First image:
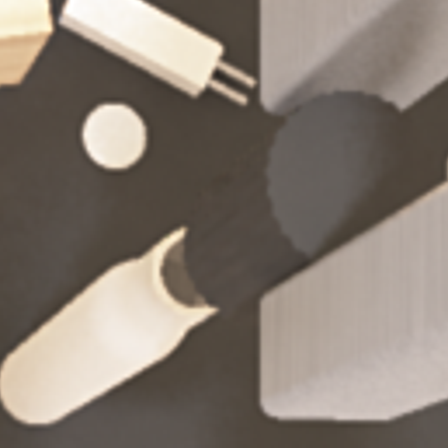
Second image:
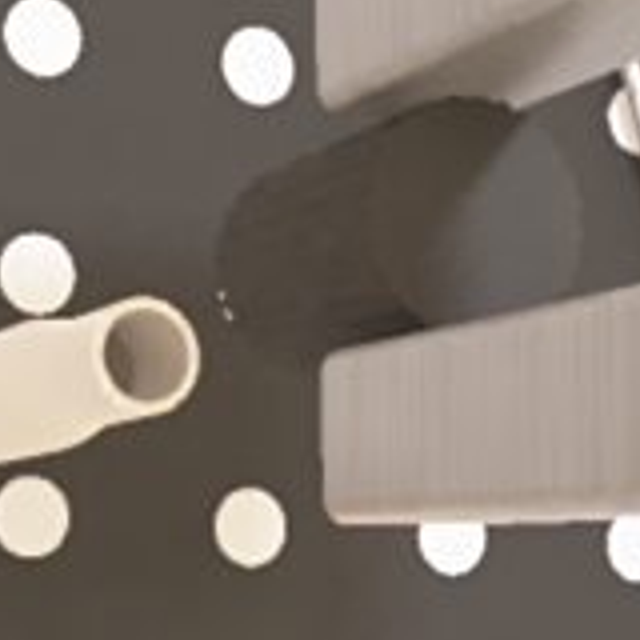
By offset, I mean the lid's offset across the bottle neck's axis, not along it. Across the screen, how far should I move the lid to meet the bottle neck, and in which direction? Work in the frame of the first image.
2.0 mm to the right

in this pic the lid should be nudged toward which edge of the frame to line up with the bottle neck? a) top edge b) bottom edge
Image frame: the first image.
a

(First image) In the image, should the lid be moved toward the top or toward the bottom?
Top
